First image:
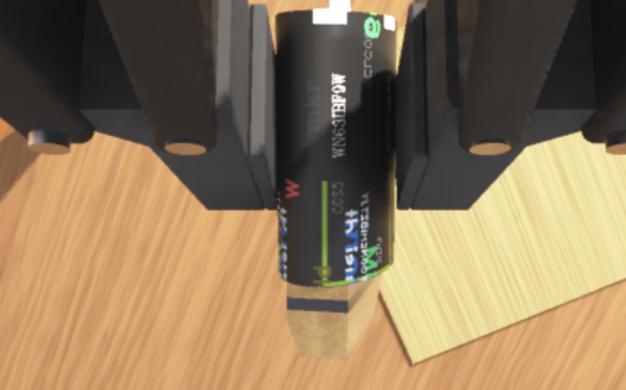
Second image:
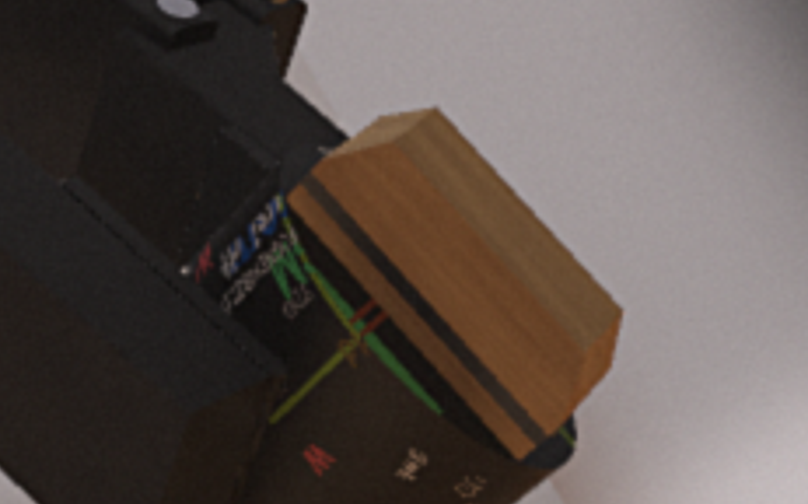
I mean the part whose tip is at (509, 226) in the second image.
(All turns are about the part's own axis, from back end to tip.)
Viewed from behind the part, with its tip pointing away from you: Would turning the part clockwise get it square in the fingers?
No
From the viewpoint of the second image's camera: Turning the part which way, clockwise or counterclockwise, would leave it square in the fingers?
Clockwise
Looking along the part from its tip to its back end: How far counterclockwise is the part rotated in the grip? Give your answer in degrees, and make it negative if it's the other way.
12
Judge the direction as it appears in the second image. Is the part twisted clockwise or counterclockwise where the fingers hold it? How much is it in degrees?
Counterclockwise, 12°
